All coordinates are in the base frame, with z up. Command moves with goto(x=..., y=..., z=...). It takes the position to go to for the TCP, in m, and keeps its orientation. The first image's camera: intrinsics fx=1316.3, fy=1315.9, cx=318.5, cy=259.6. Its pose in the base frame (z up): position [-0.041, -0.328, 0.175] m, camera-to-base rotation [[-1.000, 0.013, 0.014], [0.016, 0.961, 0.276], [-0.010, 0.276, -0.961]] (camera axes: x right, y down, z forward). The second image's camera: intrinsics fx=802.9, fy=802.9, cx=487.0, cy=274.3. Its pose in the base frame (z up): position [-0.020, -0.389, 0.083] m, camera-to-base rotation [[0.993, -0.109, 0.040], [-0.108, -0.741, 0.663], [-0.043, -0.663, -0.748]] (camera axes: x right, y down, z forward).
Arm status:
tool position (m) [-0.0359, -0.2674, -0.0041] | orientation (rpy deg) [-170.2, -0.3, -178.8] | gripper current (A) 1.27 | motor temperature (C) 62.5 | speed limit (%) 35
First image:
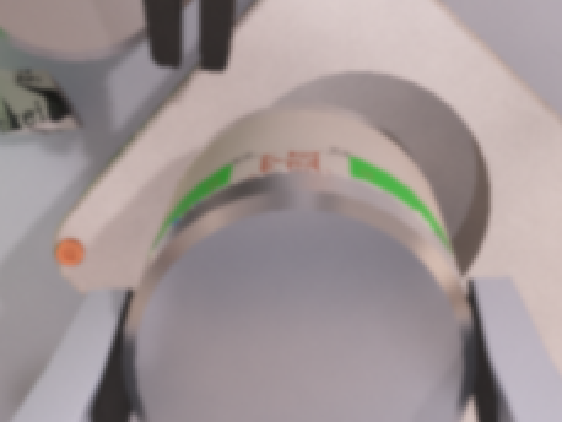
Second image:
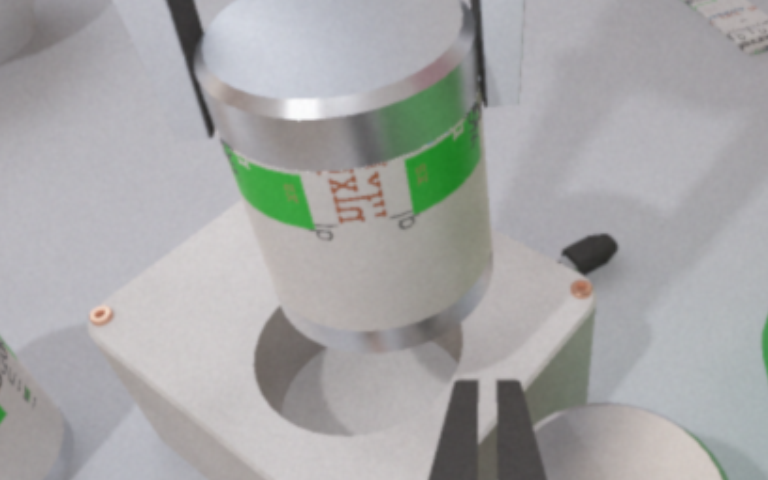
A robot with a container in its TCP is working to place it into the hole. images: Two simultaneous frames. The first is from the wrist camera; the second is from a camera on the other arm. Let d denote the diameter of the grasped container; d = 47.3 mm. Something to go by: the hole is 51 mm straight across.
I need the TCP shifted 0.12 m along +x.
goto(x=0.0841, y=-0.2674, z=-0.0041)

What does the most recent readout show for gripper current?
1.27 A

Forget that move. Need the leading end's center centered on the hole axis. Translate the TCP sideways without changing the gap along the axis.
goto(x=-0.0461, y=-0.2668, z=-0.0041)
